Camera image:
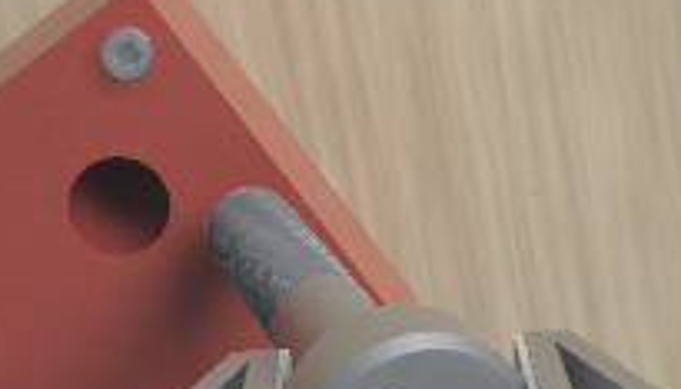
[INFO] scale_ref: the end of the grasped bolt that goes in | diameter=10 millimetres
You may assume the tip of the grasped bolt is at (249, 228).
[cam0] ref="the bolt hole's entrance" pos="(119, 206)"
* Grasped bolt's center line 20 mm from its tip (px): (293, 285)
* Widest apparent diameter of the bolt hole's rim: 103 px
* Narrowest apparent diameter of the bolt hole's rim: 98 px
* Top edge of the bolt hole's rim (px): (116, 156)
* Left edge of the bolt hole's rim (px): (67, 208)
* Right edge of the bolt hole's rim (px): (170, 205)
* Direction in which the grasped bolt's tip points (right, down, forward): [-0.29, -0.31, 0.91]
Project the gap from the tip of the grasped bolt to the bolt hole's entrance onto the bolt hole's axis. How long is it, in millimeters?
Can't tell exactly from nearly end-on: about 0 to 16 mm. A look from the side would help.
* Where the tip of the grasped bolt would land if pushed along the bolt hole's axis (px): (246, 209)
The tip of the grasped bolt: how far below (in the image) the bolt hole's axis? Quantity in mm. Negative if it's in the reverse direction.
0.8
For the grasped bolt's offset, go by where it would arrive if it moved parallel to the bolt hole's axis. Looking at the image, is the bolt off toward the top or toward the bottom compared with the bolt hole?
It's off toward the bottom of the image.
